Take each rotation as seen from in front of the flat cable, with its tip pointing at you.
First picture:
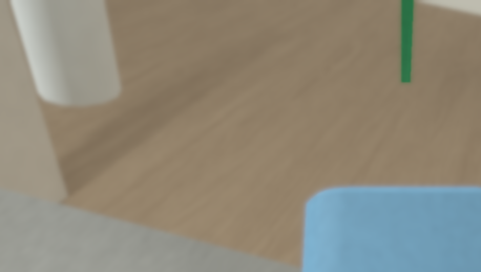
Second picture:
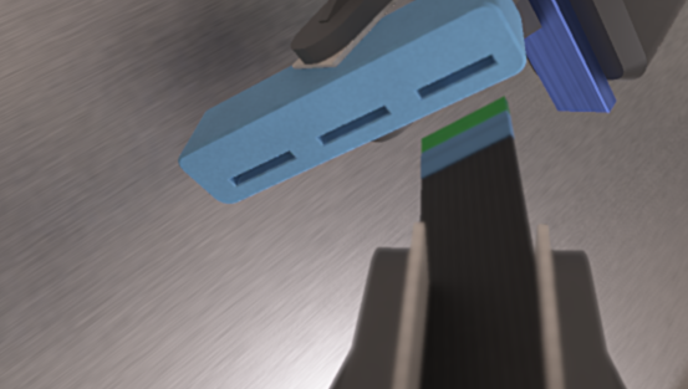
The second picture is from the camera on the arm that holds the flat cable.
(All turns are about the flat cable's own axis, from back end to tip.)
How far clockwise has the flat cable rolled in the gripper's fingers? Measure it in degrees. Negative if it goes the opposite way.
30.3
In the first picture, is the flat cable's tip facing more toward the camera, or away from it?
Toward
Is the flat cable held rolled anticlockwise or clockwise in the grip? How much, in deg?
30.3 degrees clockwise
